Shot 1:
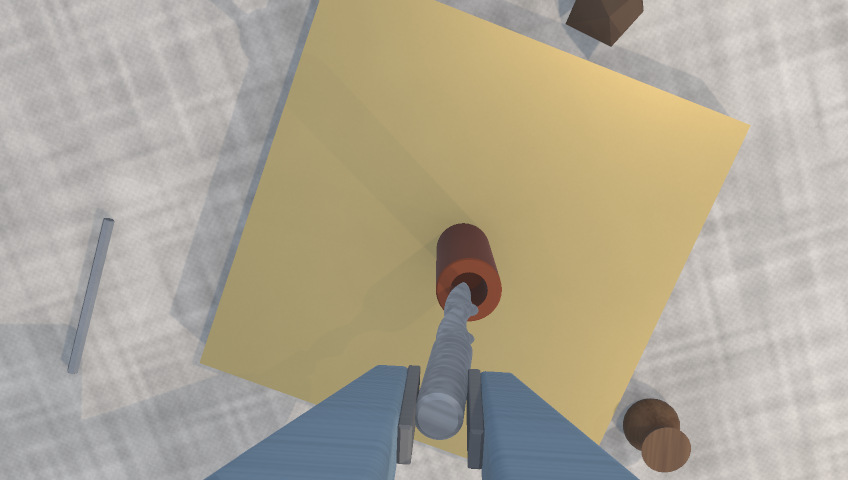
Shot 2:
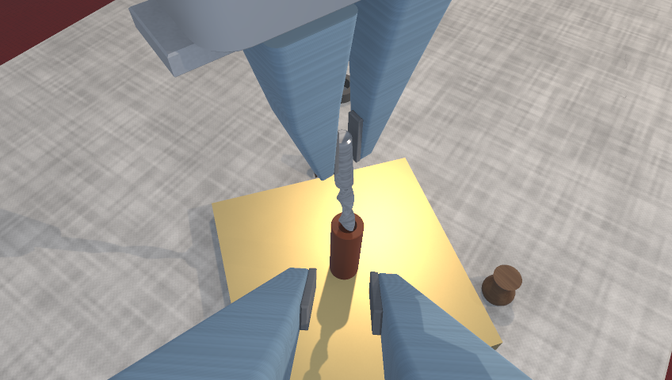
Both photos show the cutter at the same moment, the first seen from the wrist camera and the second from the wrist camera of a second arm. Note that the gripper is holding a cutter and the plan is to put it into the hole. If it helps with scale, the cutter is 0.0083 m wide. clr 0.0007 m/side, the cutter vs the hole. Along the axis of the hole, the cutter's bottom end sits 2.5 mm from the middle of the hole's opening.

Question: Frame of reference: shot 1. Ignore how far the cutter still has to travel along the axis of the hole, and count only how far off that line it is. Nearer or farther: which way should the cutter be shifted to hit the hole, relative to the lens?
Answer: Nearer

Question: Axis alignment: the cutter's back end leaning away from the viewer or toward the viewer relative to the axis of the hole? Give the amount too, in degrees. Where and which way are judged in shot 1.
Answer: Toward, 1 degree

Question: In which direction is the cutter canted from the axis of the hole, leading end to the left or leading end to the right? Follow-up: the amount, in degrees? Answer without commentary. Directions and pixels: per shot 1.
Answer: Right, 5 degrees
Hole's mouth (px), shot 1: (468, 290)
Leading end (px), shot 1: (463, 297)
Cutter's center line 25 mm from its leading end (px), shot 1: (457, 329)
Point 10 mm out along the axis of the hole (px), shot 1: (470, 302)
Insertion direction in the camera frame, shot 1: [0.02, -0.22, 0.98]
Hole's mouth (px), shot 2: (347, 225)
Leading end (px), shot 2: (347, 225)
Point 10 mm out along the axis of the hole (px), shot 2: (348, 214)
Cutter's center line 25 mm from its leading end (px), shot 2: (345, 199)
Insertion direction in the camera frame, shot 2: [-0.02, 0.59, 0.81]
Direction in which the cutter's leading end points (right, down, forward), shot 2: [0.06, 0.55, 0.83]
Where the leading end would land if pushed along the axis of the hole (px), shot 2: (347, 228)
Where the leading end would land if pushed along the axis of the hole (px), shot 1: (463, 295)

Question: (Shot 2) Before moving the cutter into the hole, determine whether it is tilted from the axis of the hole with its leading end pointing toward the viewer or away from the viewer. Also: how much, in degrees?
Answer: Away, 3 degrees

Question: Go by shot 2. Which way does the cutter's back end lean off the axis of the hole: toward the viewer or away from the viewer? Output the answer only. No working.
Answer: Toward
